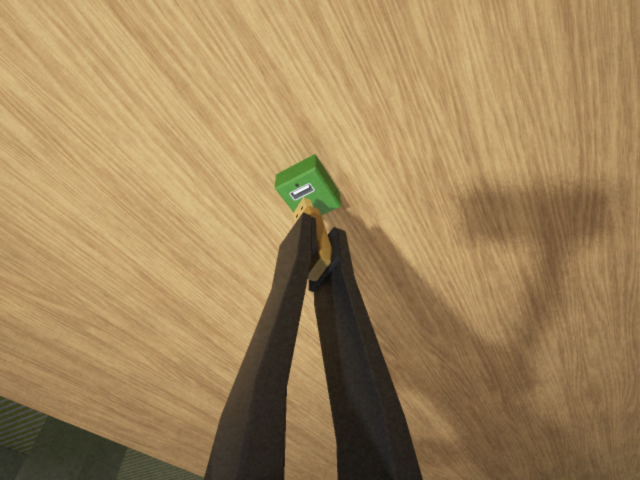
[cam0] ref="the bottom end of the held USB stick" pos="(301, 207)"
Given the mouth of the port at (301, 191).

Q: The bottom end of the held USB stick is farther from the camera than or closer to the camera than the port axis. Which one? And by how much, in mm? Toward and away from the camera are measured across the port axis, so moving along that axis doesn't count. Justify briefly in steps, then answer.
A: Tip at (301, 207), port at (301, 191)
Gap along the axis ≈ 14.4 mm
Pushed straight in, it lands at (301, 191)
Its miss has a component of 0.1 px closer to the camera
Scale that way ≈ 1.52 px/mm
Offset = 0.1 / 1.52 = 0.1 mm
So: closer, 0.1 mm
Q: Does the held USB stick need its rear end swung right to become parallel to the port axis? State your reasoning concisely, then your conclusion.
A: Tip at (301, 207)
30 mm back along its center line: (311, 243)
If it were straight, that would be at (300, 245)
The difference has a component of 10.5 px right
At about 2.18 px/mm, that's 10.5 / 2.18 = 4.8 mm
Its rear end leans asin(4.8 / 30) = 9° that way, so its tip points left
So: no
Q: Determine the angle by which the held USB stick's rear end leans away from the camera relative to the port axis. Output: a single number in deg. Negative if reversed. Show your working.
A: If it were straight, the held USB stick would be seen about 36° from end-on
It's seen about 35° from end-on
Its rear end leans 36 - 35 = 1° closer to the camera, so its tip points farther from the camera
So: -1
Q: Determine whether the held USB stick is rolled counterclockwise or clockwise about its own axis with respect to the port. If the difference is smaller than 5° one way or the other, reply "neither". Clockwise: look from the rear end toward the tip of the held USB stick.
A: counterclockwise
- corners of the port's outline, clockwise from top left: (290, 193), (309, 183), (313, 190), (294, 199)
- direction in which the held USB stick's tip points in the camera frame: [-0.19, -0.63, 0.76]
